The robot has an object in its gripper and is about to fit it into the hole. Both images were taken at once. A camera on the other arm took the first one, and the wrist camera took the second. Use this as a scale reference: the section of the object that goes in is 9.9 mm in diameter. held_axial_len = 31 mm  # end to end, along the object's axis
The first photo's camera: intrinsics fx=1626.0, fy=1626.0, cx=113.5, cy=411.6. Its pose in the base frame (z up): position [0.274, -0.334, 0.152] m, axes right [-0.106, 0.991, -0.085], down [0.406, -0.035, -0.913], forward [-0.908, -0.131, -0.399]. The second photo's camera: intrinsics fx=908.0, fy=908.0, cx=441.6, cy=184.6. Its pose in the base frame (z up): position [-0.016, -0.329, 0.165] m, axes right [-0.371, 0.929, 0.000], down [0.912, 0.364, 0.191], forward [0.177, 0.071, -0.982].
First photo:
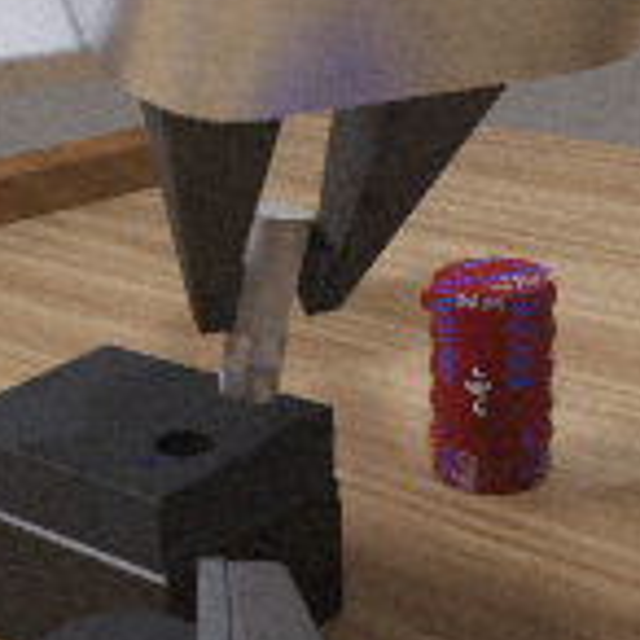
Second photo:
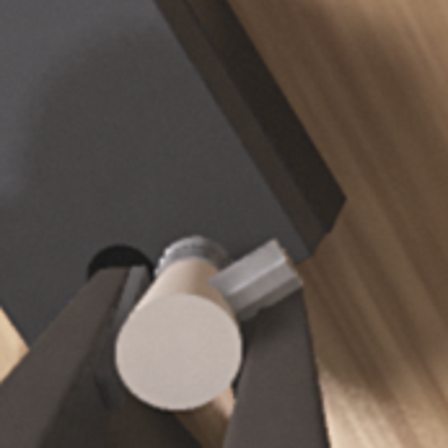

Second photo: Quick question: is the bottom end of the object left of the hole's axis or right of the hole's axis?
right
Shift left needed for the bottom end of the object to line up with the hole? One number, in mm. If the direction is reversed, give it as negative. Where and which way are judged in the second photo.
12.1
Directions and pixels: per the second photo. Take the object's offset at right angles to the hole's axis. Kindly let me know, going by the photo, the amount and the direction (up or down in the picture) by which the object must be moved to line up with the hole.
Down, 2.7 mm
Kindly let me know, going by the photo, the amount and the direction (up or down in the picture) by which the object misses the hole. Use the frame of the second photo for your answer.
Up, 2.7 mm
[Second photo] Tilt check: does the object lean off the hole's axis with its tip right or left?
left
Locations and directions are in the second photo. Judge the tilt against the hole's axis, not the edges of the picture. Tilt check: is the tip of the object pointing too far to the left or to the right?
left
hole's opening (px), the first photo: (185, 443)
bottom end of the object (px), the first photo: (248, 393)
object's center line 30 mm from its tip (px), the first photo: (274, 214)
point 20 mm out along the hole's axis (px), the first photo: (176, 328)
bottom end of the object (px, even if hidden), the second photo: (196, 271)
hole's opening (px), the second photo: (122, 279)
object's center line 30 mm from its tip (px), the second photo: (180, 349)
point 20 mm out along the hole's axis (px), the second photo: (64, 327)
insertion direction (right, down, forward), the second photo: [0.00, -0.19, 0.98]
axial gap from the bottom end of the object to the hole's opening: 5.5 mm
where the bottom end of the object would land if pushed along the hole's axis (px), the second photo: (206, 260)
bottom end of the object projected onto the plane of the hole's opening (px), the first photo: (249, 423)
